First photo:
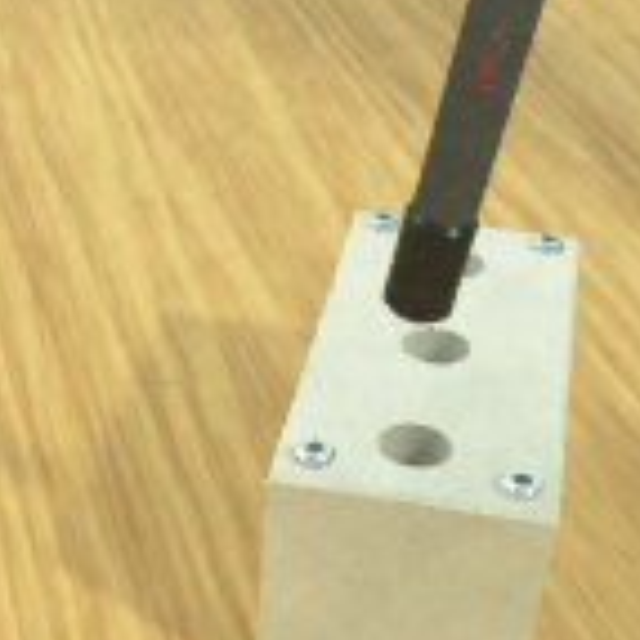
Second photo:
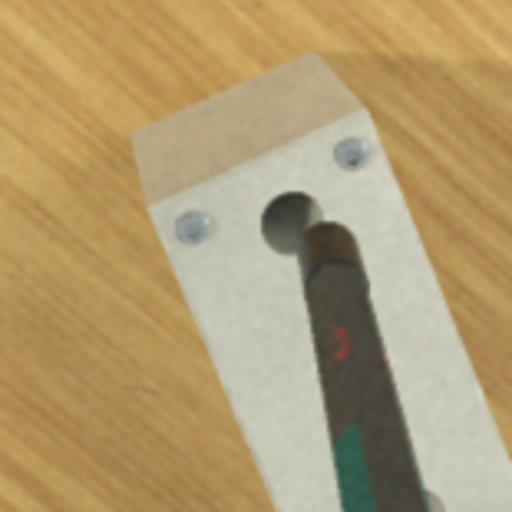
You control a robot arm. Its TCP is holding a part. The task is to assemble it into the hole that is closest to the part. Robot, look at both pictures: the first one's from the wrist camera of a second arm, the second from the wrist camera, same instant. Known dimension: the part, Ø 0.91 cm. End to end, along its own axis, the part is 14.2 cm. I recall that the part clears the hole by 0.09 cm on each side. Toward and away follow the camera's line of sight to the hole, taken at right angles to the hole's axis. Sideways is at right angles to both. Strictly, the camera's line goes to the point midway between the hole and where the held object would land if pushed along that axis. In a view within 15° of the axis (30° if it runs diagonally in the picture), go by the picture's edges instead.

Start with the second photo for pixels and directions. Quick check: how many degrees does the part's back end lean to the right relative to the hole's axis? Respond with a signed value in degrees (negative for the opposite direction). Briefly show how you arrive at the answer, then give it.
Leading end at [327, 248]
50 mm back along its center line: [374, 454]
If it were straight, that would be at [438, 443]
The difference has a component of 62.2 px to the left
At about 9.65 px/mm, that's 62.2 / 9.65 = 6.4 mm
Its back end leans asin(6.4 / 50) = 7° that way, so its leading end points to the right
Final answer: -7

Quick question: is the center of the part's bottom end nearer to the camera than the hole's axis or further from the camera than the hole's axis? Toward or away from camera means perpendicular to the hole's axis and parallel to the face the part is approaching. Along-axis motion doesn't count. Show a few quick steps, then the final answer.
The second photo: leading end at [327, 248], hole at [292, 223]
The first photo: leading end at [415, 308], hole at [415, 445]
Let g be the gap along the axis, d the offset away from the second photo's camera, and s the offset to the right in the second photo
s ≈ 2.8 mm
In the second photo it looks 5.4 mm out along the axis: 0.41 g + 0.91 d - 0.01 s = 5.4
In the first photo it looks 17.0 mm out along the axis: 0.83 g + 0.56 d - 0.04 s = 17.0
Solving: g = 23.8 mm, d = -4.8 mm
Final answer: Nearer
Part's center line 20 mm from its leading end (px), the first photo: [457, 164]
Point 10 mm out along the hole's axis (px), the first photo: [423, 383]
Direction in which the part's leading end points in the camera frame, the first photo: [-0.17, 0.69, 0.70]
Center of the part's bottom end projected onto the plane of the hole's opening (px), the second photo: [293, 189]
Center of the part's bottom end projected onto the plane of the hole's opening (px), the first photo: [394, 463]
